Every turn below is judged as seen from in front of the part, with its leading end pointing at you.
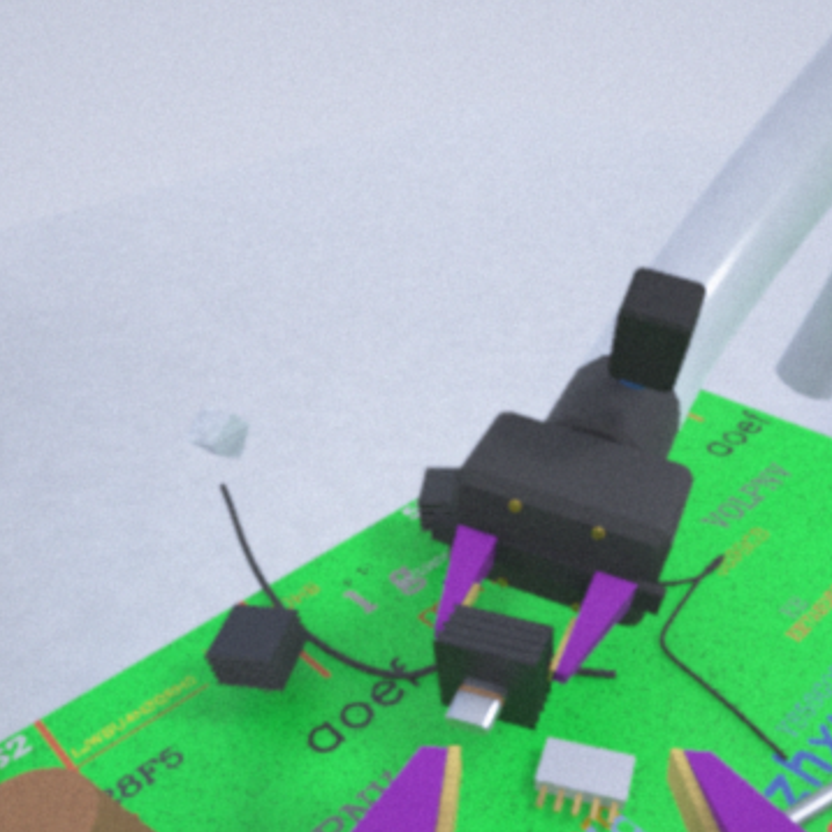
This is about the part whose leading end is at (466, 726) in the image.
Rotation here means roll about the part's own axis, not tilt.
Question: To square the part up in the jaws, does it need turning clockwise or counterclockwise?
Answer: Clockwise
